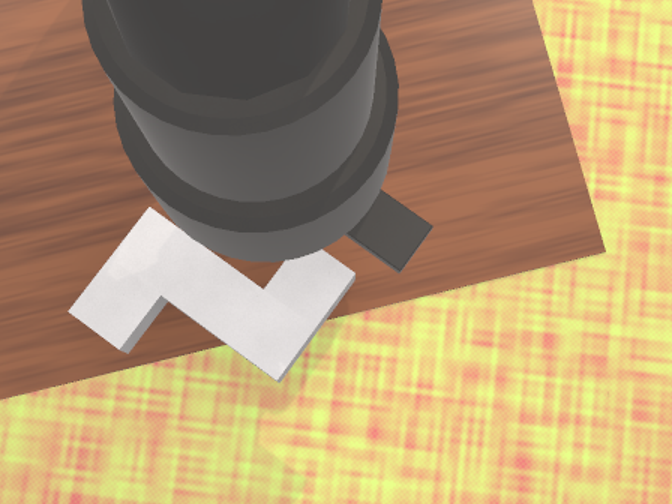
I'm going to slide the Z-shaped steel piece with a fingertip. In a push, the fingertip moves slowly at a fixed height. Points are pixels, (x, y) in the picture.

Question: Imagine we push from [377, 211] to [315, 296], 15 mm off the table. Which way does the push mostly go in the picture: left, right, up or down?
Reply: down

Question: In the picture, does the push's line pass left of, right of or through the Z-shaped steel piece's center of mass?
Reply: Right of it

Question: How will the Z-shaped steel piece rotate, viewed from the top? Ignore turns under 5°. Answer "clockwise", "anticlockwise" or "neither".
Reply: clockwise
